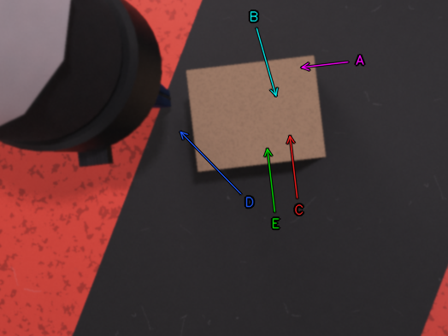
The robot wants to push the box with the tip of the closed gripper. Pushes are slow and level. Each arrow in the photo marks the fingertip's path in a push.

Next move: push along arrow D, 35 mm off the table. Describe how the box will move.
It slides, and turns clockwise by about 30° (seen from above).
